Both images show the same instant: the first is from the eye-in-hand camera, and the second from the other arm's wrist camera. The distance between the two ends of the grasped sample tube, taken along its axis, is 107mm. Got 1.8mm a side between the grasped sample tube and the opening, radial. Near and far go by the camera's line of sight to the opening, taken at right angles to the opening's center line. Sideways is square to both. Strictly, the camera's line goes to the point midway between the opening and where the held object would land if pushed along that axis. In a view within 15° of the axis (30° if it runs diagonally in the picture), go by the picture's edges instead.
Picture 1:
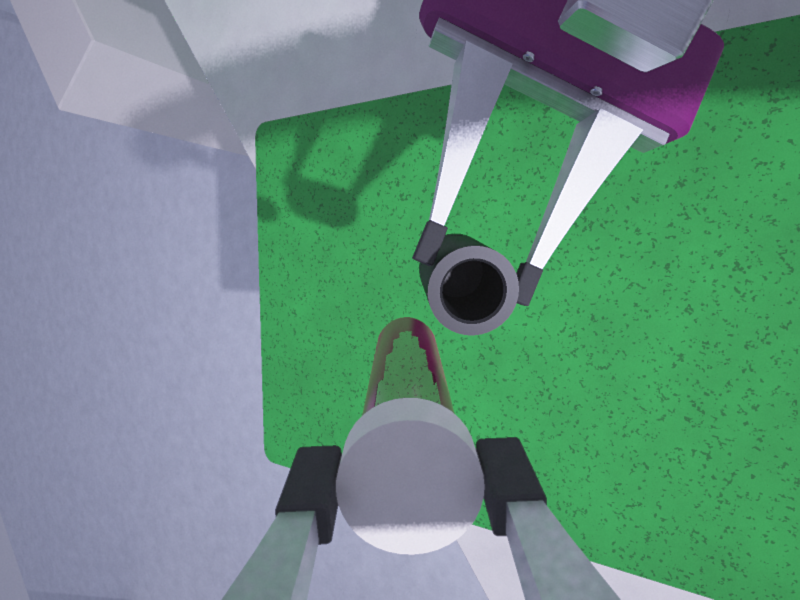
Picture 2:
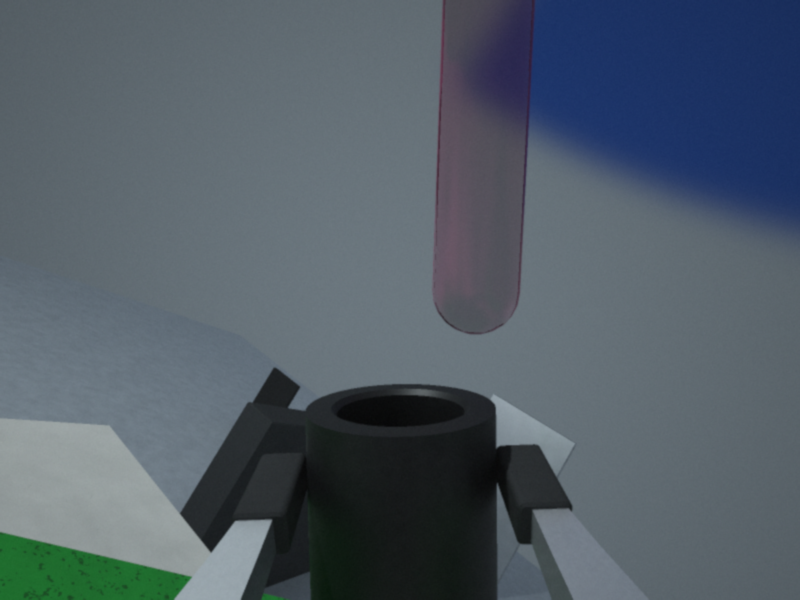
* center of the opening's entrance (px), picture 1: (473, 291)
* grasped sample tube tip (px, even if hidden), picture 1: (406, 338)
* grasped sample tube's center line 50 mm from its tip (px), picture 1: (407, 381)
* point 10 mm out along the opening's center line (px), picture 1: (477, 296)
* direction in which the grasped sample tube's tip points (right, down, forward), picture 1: [0.00, -0.19, 0.98]
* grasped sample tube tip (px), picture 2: (473, 333)
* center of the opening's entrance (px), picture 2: (400, 404)
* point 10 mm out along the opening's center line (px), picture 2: (399, 358)
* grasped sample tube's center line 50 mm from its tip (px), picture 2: (481, 146)
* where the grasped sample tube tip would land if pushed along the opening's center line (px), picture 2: (474, 376)
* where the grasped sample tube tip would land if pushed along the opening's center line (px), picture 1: (405, 330)
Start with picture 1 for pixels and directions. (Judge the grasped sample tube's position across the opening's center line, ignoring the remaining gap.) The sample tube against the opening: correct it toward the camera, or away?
toward the camera
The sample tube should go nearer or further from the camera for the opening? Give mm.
Nearer, 4.5 mm.
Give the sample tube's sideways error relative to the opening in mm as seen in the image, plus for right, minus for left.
-34.3 mm
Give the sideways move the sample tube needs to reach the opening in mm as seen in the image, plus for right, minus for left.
+34.3 mm
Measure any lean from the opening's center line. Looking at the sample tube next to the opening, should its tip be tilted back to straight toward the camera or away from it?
Its tip should be tilted back toward the camera.
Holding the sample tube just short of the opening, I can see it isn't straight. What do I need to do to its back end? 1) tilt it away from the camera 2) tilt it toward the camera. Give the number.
1
